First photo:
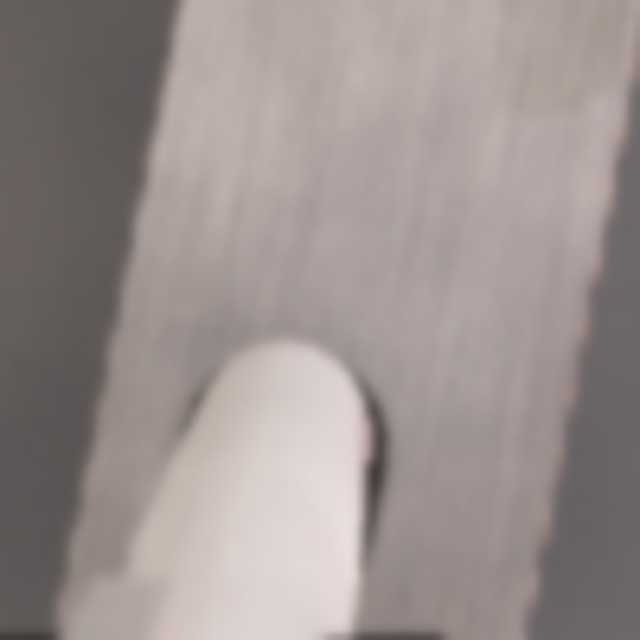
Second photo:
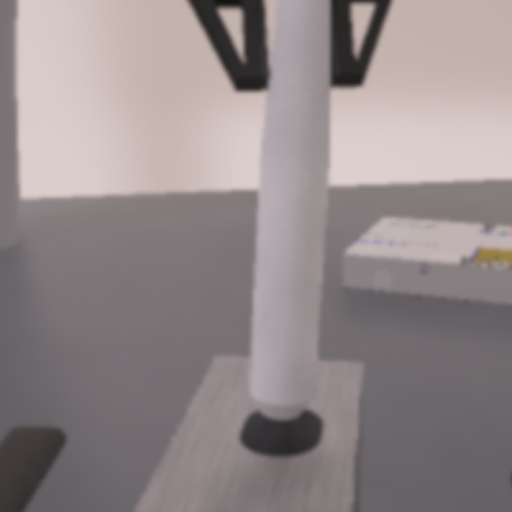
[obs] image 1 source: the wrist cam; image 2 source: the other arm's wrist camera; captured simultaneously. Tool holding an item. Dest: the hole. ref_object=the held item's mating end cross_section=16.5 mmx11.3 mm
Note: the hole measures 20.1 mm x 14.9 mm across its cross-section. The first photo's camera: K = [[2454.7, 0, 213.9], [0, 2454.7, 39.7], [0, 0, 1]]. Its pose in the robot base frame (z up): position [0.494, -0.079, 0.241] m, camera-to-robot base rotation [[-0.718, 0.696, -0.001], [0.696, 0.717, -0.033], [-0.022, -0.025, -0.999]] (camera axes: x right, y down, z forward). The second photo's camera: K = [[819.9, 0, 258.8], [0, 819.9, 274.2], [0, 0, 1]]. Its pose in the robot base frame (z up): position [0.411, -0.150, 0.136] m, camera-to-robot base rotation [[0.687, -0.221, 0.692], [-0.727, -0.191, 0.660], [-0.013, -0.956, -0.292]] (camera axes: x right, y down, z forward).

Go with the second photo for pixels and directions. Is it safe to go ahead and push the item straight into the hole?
Not yet. Tilt the item's back end 3.4° to the left and 3.9° toward the viewer, pivoting on its leading end. Roll it 9.5° clockwise, as seen from its back end. Move the item 3.3 mm away from the viewer. Then slide it straight in.
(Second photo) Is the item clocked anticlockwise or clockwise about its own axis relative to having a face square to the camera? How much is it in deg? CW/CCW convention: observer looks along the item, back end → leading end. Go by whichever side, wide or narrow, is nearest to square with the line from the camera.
anticlockwise, 3.5°
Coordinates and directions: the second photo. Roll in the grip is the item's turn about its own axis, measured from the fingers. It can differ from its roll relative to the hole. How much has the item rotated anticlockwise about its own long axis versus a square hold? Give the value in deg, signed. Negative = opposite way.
-1.6
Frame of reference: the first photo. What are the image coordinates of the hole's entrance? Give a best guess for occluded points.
(277, 484)
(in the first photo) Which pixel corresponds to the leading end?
(286, 451)
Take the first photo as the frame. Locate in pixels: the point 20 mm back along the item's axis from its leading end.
(267, 518)
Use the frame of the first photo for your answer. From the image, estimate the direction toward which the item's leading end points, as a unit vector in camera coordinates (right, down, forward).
[0.09, -0.04, 1.00]
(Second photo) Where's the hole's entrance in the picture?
(282, 429)
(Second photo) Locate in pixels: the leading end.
(280, 408)
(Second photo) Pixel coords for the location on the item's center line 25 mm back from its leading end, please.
(288, 272)
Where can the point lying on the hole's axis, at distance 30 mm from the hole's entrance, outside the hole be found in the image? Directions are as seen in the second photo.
(281, 274)
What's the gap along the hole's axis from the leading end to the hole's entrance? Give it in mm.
5.9 mm
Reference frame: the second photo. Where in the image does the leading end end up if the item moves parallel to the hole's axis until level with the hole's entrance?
(280, 438)
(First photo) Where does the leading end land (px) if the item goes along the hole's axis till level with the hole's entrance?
(285, 439)
